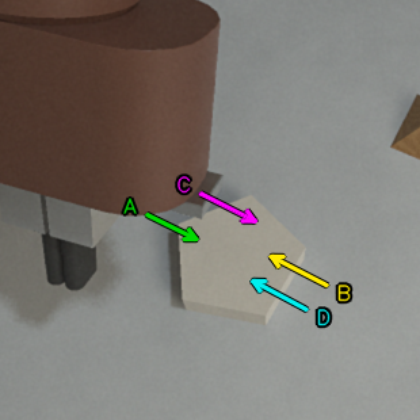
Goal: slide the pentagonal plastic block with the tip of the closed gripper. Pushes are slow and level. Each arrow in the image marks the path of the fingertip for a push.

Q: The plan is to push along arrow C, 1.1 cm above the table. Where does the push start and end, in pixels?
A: From (201, 193) to (254, 220)

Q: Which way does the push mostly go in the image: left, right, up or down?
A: right

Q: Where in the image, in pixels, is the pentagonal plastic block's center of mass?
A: (237, 260)

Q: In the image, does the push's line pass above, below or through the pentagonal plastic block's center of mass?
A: Above it

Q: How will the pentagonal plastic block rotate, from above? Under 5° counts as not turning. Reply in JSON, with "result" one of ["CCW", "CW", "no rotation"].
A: {"result": "CW"}
